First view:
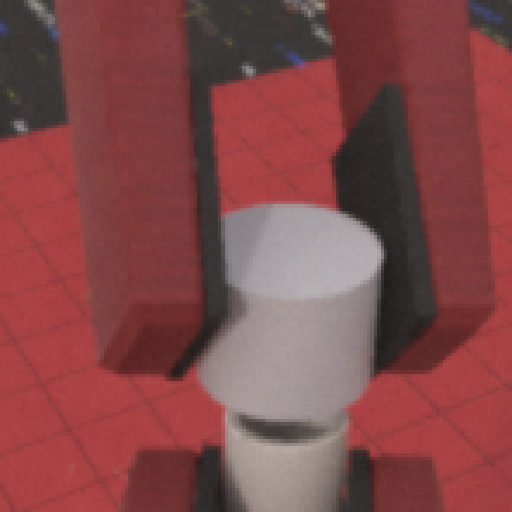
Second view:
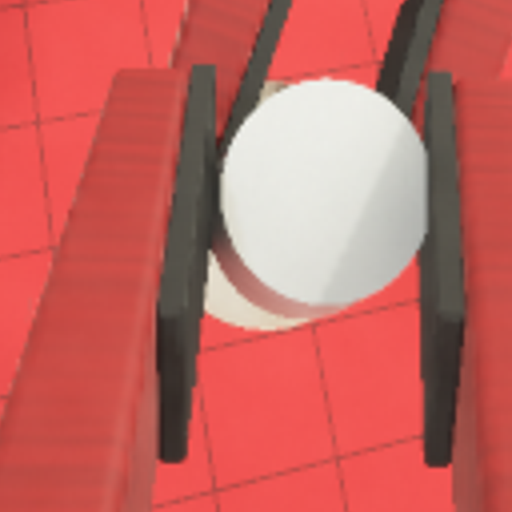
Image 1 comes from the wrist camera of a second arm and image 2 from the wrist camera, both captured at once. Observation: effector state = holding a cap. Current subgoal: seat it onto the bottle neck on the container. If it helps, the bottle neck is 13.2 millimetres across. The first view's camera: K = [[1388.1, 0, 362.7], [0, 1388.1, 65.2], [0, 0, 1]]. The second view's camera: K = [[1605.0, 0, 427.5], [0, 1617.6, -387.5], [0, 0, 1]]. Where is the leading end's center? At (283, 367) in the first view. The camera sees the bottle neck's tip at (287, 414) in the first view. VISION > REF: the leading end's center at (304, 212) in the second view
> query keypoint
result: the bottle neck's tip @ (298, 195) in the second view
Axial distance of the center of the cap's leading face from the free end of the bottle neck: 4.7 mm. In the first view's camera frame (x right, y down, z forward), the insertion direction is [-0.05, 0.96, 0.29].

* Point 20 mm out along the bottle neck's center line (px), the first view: (294, 242)
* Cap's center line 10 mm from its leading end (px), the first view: (288, 288)
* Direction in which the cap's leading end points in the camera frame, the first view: [-0.07, 0.92, 0.40]
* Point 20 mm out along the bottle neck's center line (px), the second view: (325, 188)
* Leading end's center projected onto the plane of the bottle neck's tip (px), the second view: (298, 213)
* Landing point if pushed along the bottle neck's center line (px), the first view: (282, 406)
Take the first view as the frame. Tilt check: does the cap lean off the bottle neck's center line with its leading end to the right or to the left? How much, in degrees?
1.0° left
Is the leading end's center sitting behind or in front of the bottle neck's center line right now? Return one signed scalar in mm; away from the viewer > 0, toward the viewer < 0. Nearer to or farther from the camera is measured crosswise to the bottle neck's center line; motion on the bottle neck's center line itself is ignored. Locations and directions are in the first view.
1.6
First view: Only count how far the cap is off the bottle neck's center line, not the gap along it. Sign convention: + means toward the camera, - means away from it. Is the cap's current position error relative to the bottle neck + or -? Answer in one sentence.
The error is -.
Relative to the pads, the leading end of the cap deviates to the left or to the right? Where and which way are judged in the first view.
Right
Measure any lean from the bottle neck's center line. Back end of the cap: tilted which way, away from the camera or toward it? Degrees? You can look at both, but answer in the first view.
Toward the camera, 6.6°
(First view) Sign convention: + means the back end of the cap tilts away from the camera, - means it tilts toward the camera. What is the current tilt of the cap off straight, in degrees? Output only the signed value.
-6.6
